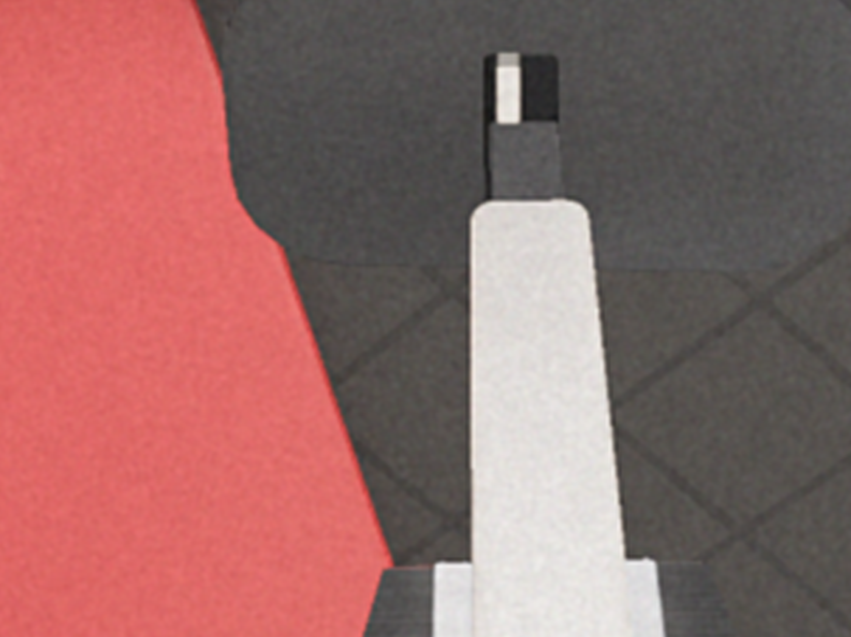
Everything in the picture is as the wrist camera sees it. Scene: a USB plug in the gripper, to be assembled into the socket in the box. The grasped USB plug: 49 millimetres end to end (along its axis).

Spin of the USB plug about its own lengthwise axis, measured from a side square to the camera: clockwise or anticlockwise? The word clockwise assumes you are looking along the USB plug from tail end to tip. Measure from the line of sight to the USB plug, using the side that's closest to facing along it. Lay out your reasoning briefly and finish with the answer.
Across its tip, its midline runs from (491, 195) to (556, 194)
Square to the camera, that would run from (491, 196) to (556, 193)
So it's rolled about 2° clockwise
Final answer: Clockwise

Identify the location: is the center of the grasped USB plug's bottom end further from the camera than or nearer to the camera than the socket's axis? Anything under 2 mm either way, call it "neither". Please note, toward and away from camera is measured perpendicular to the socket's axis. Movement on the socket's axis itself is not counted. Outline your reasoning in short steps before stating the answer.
Tip at (523, 194), socket at (520, 132)
Gap along the axis ≈ 3.7 mm
Pushed straight in, it lands at (524, 163)
Its miss has a component of 30.5 px further from the camera
Scale that way ≈ 12.02 px/mm
Offset = 30.5 / 12.02 = 2.5 mm
Final answer: Further

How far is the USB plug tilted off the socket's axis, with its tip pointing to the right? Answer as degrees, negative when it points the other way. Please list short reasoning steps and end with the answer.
Tip at (523, 194)
30 mm back along its center line: (540, 527)
If it were straight, that would be at (511, 528)
The difference has a component of 29.0 px to the right
At about 19.05 px/mm, that's 29.0 / 19.05 = 1.5 mm
Its tail end leans asin(1.5 / 30) = 3° that way, so its tip points to the left
Final answer: -3

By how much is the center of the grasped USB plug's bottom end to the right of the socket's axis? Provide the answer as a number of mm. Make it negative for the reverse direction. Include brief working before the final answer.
Tip at (523, 194), socket at (520, 132)
Gap along the axis ≈ 3.7 mm
Pushed straight in, it lands at (524, 163)
Its miss has a component of 5.4 px to the right
Scale that way ≈ 14.24 px/mm
Offset = 5.4 / 14.24 = 0.4 mm
Final answer: +0.4
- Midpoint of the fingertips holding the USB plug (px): (544, 598)
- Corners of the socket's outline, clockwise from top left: (482, 53), (558, 54), (557, 209), (484, 207)
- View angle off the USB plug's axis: 35 degrees
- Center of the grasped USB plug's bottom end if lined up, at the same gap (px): (519, 163)
